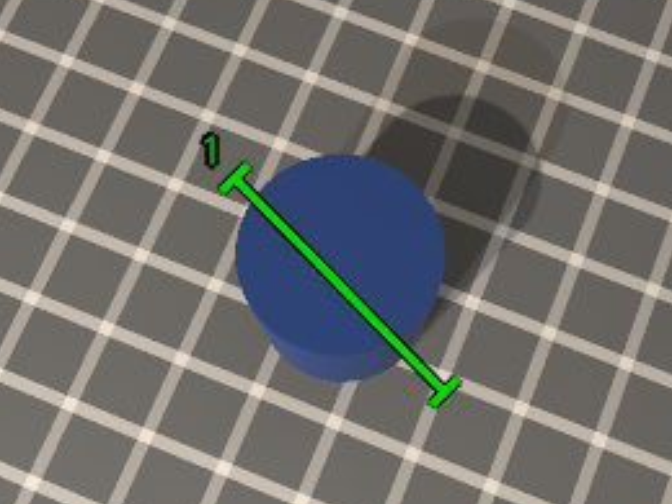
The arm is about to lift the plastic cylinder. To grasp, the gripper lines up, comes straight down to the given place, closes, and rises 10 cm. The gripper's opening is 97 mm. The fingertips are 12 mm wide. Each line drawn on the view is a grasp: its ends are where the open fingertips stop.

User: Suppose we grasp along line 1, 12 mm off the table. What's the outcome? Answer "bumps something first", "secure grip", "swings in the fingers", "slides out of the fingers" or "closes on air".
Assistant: secure grip
